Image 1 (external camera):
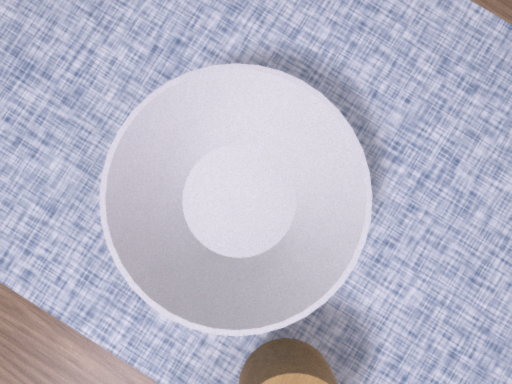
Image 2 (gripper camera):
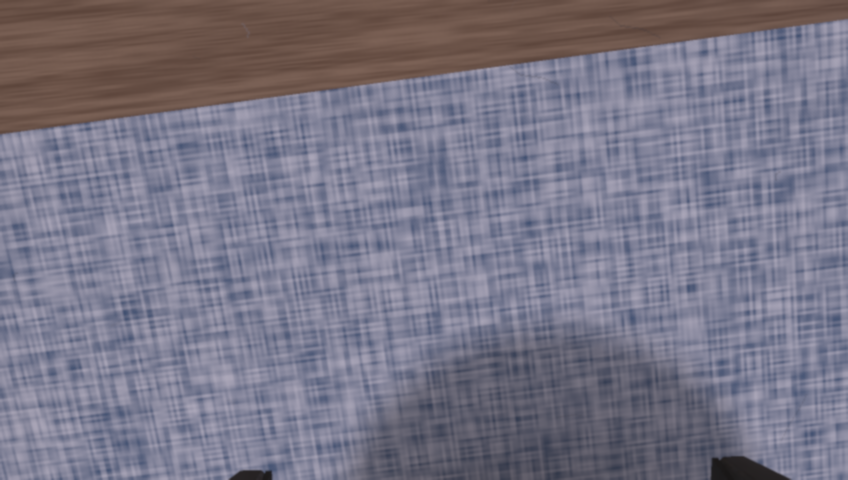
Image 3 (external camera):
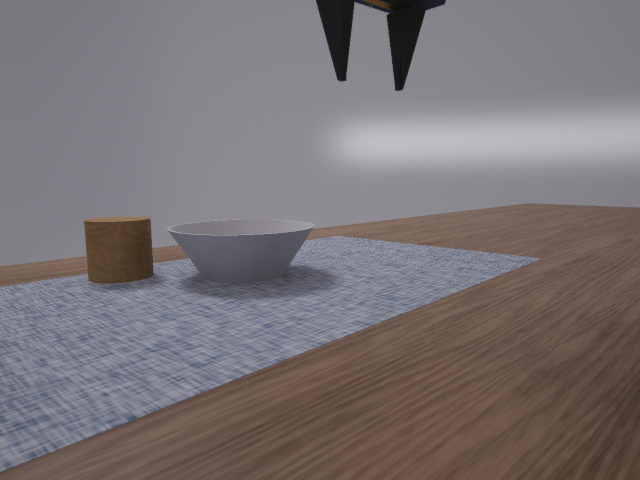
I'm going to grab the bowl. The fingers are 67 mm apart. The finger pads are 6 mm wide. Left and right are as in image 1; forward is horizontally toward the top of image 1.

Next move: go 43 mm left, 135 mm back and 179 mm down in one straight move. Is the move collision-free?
No.
